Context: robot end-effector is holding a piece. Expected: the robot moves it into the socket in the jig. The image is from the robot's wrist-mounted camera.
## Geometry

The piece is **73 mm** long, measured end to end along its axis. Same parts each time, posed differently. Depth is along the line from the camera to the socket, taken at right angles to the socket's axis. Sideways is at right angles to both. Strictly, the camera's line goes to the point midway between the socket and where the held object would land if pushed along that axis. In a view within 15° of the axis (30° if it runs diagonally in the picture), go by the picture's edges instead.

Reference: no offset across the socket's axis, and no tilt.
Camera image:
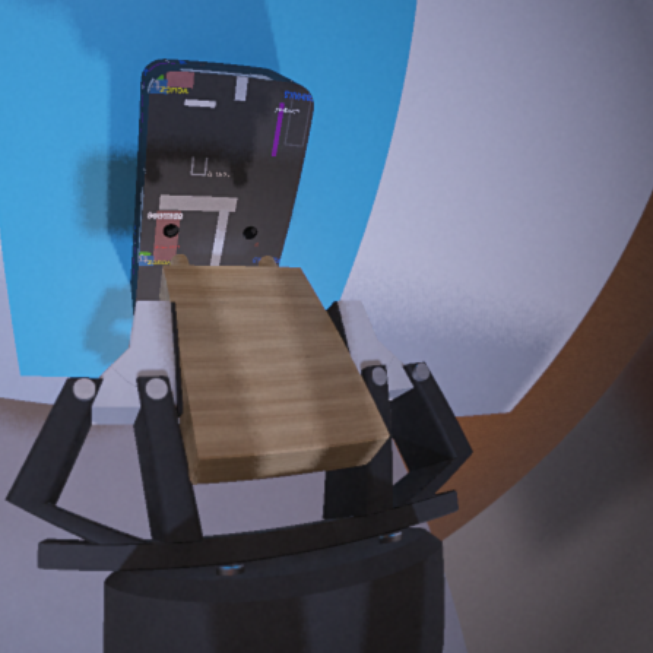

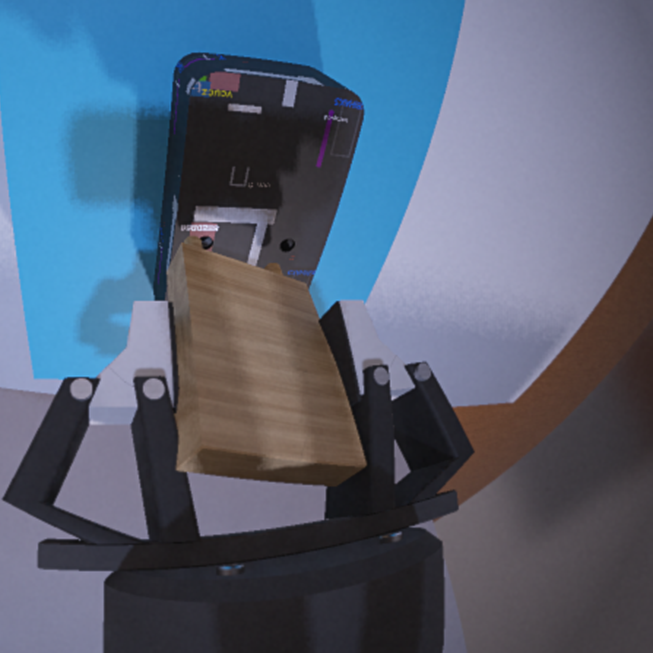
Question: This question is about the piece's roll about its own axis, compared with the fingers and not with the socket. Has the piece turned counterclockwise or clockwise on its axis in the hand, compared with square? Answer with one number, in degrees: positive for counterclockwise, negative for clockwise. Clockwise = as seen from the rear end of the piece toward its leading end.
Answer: -16
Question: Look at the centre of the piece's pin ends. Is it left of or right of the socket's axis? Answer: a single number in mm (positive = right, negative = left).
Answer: -6
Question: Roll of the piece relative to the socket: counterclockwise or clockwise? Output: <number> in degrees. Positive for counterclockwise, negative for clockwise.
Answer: -16
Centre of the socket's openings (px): (247, 244)

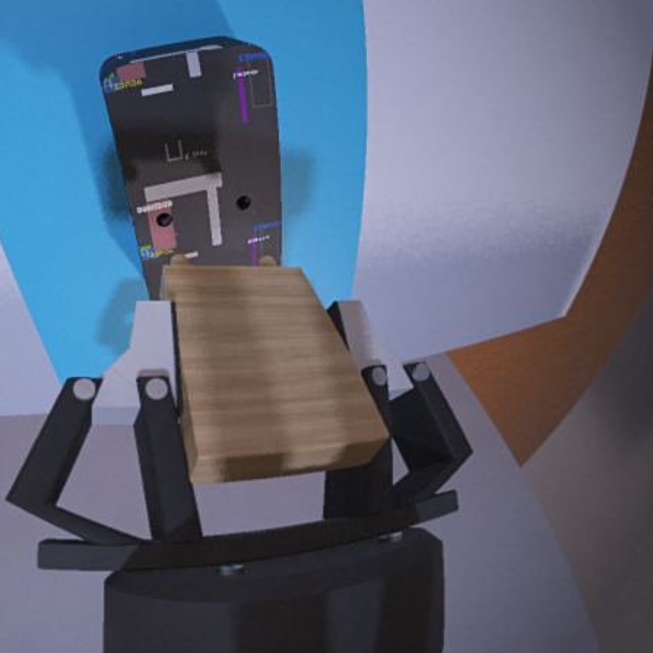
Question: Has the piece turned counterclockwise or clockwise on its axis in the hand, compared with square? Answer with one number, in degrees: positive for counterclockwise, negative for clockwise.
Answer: 0
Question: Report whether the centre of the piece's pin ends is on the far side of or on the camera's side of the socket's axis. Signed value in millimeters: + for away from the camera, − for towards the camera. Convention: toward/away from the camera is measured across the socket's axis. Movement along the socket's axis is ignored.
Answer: 6
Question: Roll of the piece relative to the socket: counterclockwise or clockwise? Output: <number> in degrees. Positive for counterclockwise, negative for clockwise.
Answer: -14
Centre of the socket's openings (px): (204, 211)

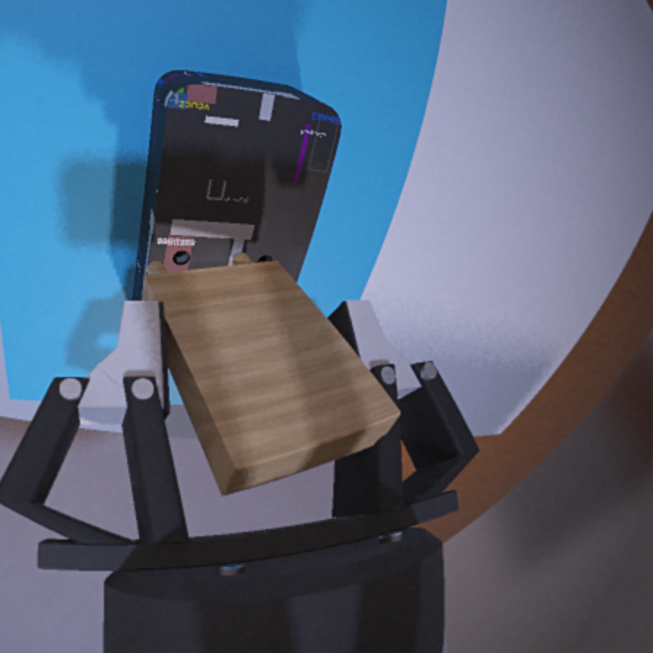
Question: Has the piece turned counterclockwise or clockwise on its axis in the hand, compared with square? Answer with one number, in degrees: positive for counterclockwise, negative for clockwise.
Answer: 0
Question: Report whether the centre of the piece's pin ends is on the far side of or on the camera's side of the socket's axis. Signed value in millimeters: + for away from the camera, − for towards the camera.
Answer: -5
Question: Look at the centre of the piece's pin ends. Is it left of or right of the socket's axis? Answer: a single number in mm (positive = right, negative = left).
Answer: -8
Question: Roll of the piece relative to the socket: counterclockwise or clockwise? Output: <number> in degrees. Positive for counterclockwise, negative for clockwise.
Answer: 2
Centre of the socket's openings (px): (224, 260)
